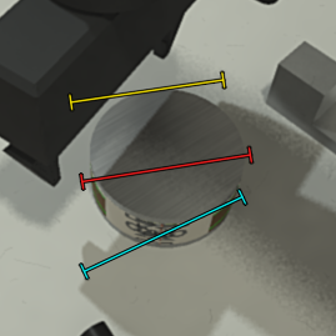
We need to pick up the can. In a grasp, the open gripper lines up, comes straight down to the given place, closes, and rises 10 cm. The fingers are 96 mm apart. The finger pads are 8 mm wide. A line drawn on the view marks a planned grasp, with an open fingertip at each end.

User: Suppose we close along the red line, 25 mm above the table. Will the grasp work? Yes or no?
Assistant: Yes
